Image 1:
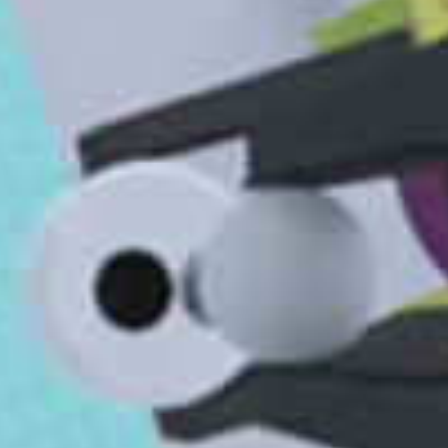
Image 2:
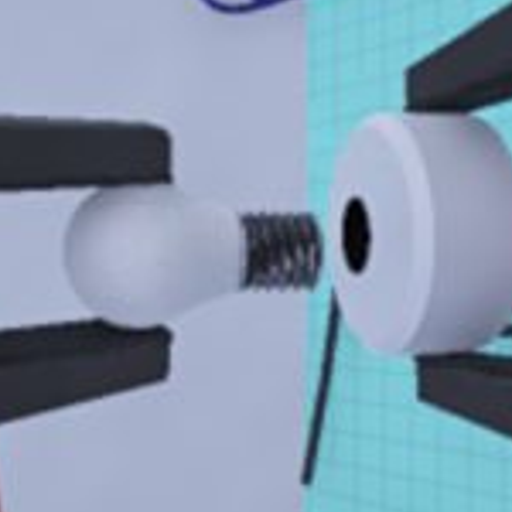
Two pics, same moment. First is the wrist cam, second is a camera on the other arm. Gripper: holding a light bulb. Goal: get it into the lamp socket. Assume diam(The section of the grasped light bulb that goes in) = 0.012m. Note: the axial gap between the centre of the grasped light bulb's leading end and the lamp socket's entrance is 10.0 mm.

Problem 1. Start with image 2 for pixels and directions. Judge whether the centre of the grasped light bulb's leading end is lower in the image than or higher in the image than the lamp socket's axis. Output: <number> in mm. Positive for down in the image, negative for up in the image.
+2.2

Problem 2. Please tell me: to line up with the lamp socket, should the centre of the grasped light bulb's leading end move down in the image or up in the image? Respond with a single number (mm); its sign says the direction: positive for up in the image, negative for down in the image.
+2.2

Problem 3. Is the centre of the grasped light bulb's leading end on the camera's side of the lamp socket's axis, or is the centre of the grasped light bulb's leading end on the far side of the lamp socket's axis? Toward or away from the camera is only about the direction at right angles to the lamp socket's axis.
camera's side

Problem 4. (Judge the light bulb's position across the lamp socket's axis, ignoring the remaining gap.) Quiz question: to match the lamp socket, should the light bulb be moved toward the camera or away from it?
Away from it

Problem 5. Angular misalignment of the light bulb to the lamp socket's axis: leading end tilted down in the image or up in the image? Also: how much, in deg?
1.4 degrees down

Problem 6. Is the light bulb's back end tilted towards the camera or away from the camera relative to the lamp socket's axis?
away
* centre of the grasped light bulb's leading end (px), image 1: (215, 287)
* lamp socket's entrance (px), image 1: (134, 290)
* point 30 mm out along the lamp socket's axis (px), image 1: (210, 280)
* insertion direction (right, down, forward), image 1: [-0.23, 0.05, 0.97]
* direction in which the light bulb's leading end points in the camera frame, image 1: [-0.18, 0.06, 0.98]
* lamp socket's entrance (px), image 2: (355, 235)
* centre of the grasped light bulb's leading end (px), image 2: (313, 251)
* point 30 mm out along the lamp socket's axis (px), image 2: (167, 239)
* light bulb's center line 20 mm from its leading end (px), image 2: (176, 251)
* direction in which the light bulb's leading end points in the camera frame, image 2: [0.98, 0.00, 0.20]
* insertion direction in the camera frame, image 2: [0.97, -0.03, 0.24]
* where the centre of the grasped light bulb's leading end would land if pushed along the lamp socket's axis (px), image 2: (377, 249)
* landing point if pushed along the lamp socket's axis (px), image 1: (190, 290)

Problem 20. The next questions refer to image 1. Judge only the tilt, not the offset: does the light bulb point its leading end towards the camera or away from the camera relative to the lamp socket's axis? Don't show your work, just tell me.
away

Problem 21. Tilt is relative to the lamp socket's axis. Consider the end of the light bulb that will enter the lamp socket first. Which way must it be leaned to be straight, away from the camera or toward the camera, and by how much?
Toward the camera, 2.6°

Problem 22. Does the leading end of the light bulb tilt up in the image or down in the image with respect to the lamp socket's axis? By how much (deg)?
1.0 degrees down
